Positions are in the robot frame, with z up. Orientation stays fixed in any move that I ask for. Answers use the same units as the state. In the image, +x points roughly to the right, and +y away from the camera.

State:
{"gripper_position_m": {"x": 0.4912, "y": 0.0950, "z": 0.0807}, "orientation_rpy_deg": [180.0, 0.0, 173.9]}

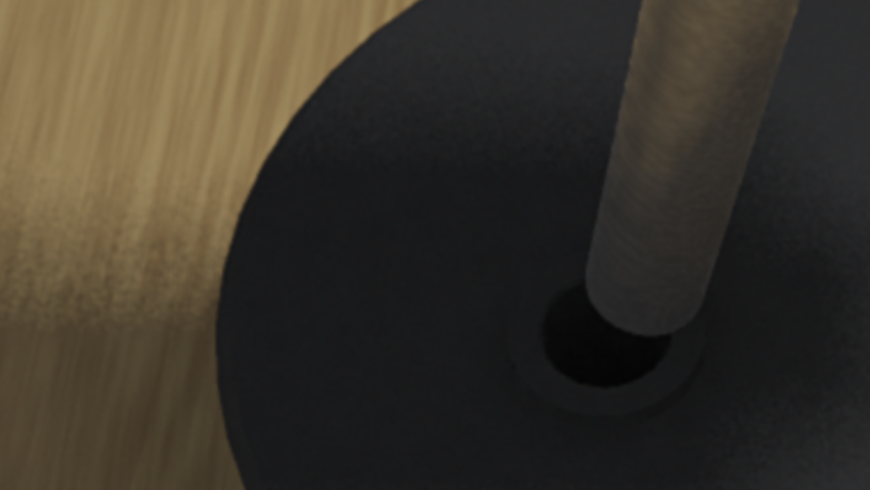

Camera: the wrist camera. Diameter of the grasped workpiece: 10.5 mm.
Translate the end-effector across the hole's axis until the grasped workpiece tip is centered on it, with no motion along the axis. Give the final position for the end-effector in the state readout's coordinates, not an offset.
{"x": 0.4874, "y": 0.0922, "z": 0.0807}
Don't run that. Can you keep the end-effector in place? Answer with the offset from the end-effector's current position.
{"x": 0.0000, "y": 0.0000, "z": 0.0000}
